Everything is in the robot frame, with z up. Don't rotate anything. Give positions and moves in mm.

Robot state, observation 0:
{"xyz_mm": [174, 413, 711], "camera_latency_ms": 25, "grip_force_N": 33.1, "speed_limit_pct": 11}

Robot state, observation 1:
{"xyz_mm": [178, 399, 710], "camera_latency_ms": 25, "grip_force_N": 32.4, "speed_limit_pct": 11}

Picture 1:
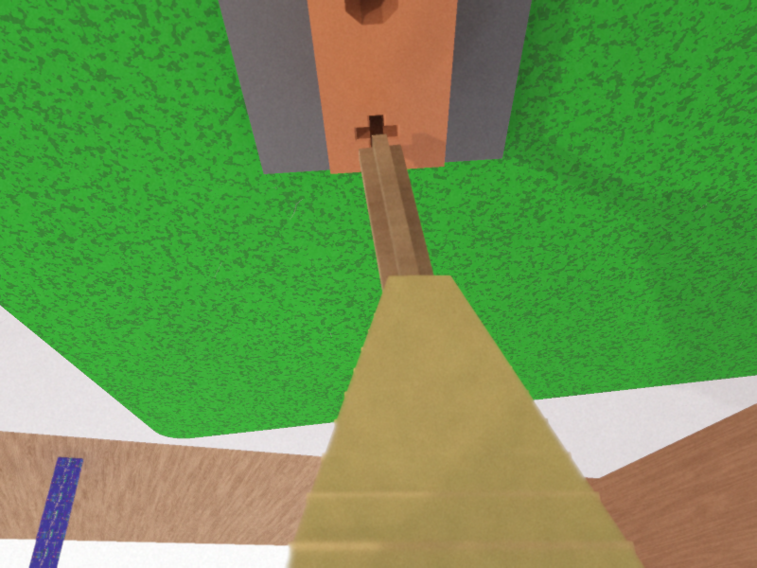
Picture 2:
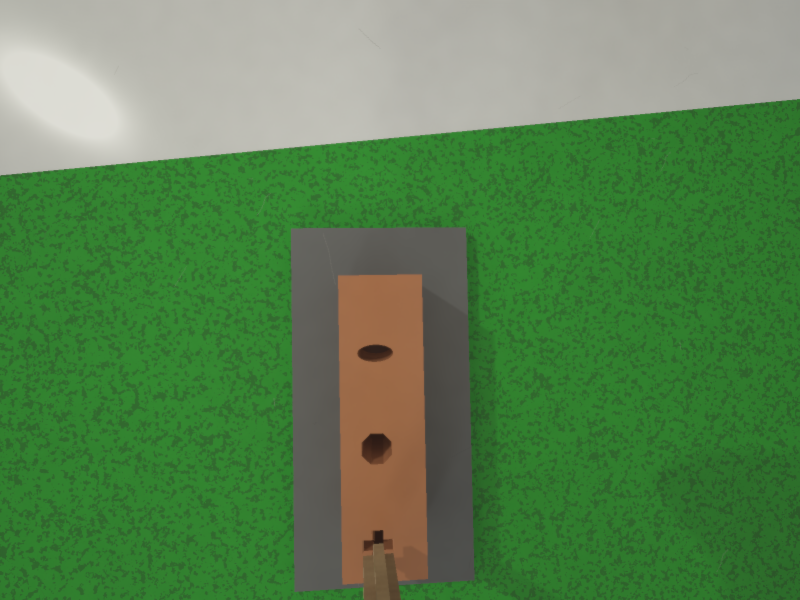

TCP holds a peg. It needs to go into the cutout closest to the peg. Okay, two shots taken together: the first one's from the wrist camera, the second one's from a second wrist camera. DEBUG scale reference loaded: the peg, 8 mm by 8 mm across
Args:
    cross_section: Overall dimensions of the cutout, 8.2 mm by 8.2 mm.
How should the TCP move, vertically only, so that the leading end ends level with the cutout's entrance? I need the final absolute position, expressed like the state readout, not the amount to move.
[178, 399, 703]
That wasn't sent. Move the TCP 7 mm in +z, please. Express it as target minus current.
[0, 0, 7]
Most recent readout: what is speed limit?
11%
